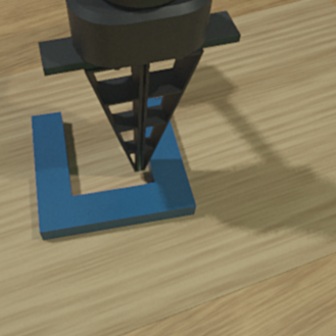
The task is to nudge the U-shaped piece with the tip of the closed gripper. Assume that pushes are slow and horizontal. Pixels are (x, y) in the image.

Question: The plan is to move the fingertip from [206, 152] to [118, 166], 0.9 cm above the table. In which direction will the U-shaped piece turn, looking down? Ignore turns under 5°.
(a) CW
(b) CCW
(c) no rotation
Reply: c
